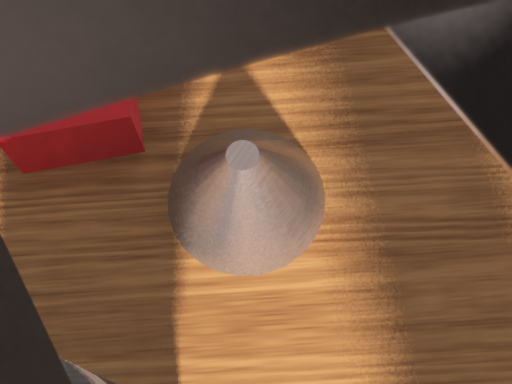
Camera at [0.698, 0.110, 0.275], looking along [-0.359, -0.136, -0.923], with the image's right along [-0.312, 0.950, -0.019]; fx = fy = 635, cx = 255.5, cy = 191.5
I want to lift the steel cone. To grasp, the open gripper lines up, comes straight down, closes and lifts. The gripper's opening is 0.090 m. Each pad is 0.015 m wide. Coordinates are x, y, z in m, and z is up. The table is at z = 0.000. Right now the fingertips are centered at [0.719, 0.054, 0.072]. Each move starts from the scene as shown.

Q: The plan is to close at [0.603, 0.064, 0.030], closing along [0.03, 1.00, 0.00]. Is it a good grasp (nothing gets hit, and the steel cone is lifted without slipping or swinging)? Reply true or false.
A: false

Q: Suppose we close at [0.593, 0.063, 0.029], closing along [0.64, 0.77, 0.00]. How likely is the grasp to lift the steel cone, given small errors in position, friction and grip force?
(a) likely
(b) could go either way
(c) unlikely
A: c
